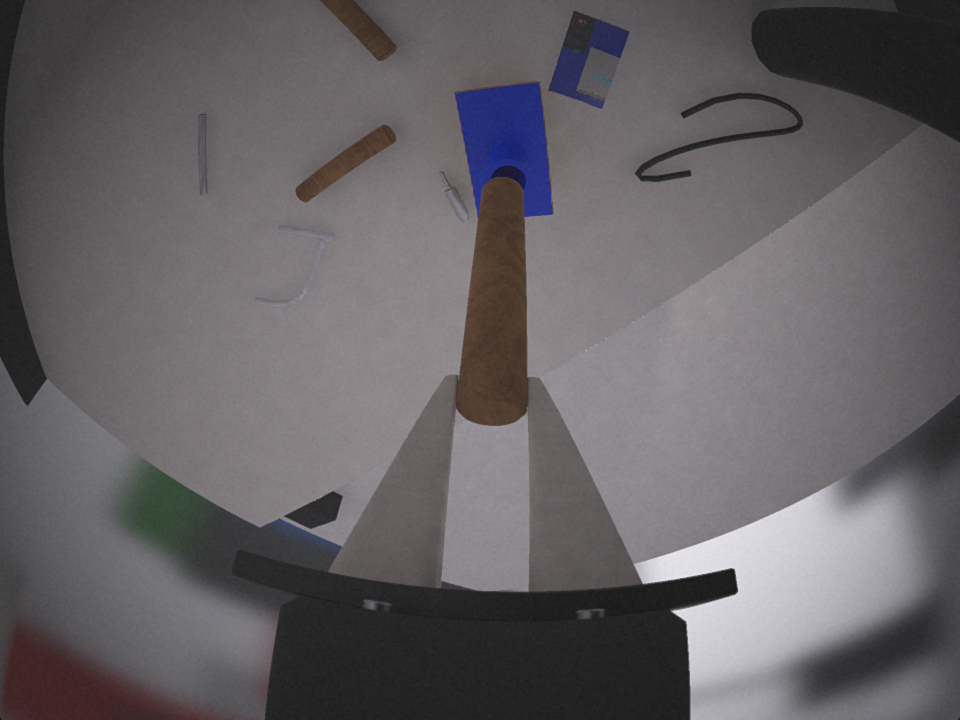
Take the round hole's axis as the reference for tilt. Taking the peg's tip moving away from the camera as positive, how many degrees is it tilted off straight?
-13.2°
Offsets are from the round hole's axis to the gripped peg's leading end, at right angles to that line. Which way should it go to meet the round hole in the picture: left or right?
Right
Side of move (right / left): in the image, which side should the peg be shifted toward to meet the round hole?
Right
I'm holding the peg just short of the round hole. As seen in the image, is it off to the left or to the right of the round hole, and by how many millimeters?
To the left, 2.4 mm
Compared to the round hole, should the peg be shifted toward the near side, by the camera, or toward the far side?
Toward the far side, 5.6 mm.
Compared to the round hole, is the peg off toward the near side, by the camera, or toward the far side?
Toward the near side, 5.6 mm.
